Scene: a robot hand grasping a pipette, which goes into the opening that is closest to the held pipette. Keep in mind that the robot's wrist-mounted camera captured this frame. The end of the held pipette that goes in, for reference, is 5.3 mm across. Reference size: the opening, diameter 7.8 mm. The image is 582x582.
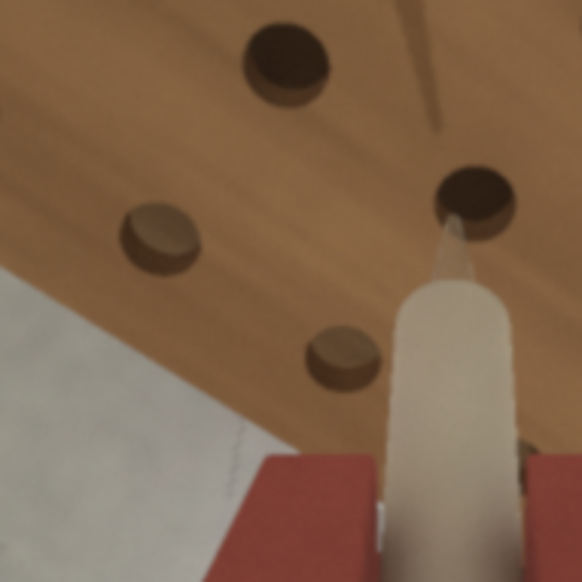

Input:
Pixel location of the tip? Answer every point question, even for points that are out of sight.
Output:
(453, 219)
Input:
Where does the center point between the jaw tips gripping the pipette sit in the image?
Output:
(451, 550)
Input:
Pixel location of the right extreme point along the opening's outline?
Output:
(516, 204)
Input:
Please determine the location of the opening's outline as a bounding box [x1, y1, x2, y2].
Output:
[433, 165, 516, 242]
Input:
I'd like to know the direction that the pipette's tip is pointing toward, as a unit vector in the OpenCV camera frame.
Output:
[0.00, -0.61, 0.80]
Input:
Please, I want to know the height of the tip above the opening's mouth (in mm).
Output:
4
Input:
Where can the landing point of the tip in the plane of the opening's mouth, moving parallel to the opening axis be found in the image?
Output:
(453, 203)
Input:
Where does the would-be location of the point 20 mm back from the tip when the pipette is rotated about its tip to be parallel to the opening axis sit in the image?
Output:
(452, 321)
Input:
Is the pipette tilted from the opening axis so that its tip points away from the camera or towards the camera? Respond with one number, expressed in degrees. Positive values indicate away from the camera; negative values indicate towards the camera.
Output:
-5
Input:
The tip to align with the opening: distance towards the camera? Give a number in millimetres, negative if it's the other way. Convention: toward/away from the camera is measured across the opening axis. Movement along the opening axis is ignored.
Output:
0
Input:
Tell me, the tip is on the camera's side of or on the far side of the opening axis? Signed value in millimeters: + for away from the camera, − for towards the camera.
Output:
0
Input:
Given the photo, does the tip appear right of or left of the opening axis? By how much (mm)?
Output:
2 mm left
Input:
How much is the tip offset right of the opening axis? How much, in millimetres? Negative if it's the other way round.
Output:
-2
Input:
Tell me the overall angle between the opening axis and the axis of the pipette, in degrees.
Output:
5
